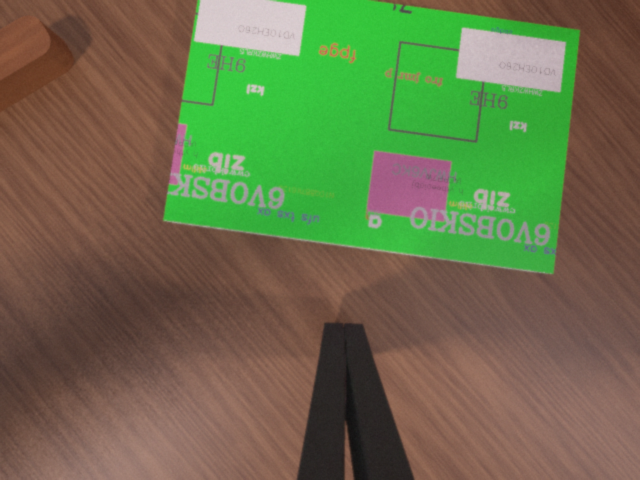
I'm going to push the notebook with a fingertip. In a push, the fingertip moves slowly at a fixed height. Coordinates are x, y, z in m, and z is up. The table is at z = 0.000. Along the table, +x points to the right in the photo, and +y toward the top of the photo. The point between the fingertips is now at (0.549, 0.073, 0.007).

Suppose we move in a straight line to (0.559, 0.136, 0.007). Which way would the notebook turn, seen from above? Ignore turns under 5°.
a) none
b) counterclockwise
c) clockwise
a

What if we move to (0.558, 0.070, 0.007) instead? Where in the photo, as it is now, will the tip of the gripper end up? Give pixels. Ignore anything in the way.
(363, 350)

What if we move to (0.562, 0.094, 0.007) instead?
(373, 291)

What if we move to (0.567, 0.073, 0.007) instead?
(384, 343)

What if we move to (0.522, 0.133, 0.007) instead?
(274, 196)

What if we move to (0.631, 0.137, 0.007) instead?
(539, 187)

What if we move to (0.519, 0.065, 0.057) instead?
(231, 439)
